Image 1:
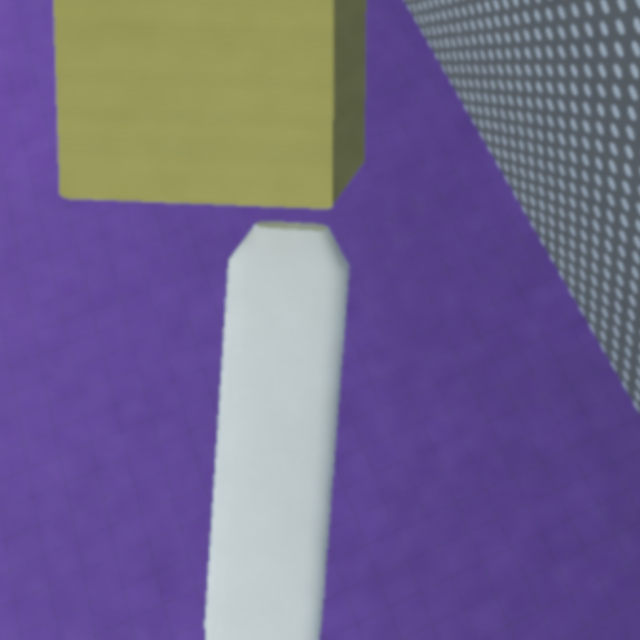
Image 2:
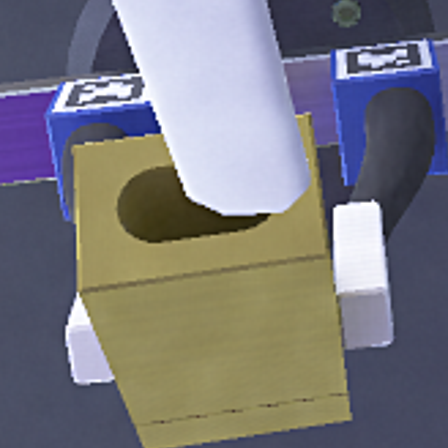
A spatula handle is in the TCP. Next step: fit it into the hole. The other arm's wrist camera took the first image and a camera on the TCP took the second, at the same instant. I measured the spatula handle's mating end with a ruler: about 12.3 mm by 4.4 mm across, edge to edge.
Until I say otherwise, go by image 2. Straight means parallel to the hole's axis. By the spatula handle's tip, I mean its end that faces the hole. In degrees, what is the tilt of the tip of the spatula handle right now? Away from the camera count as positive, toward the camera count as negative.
-2.6°
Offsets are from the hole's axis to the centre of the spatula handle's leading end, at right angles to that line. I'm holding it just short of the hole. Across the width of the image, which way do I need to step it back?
To the left.
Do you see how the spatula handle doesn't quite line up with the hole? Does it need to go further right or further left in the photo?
It needs to go further left.
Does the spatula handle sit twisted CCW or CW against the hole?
It sits twisted 8.2° CW.
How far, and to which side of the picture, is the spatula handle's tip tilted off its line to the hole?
3.2° to the right
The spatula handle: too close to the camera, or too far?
Too close
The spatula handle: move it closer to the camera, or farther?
Farther
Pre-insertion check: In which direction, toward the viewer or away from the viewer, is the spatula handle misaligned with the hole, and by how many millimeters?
Toward the viewer, 5 mm
